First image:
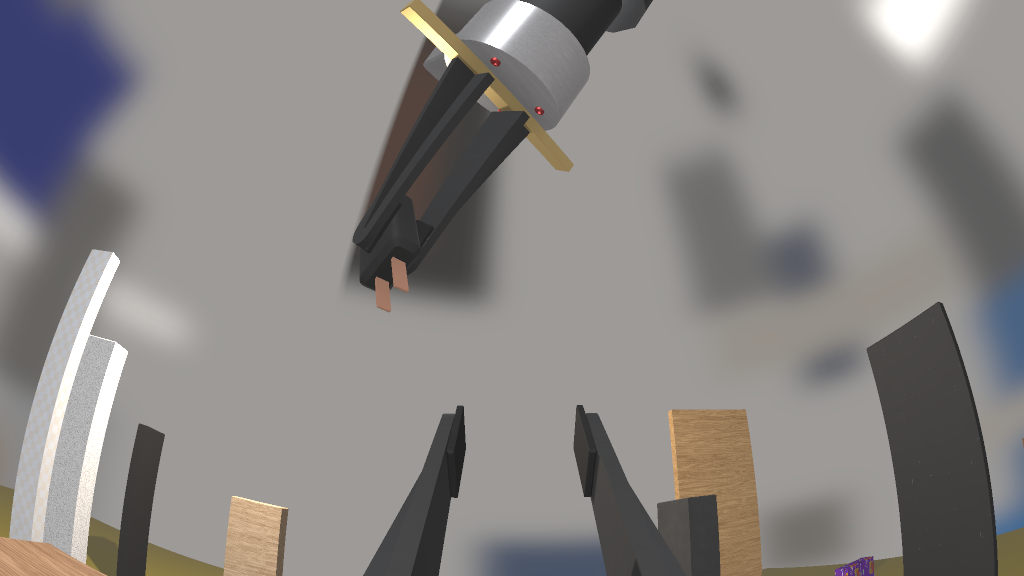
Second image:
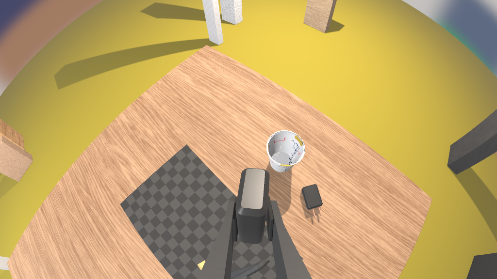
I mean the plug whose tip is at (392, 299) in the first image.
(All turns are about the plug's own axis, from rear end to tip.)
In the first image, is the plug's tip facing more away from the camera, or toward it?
Toward
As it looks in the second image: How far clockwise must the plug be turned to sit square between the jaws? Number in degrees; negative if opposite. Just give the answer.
-6
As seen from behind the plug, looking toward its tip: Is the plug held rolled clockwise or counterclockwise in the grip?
Clockwise
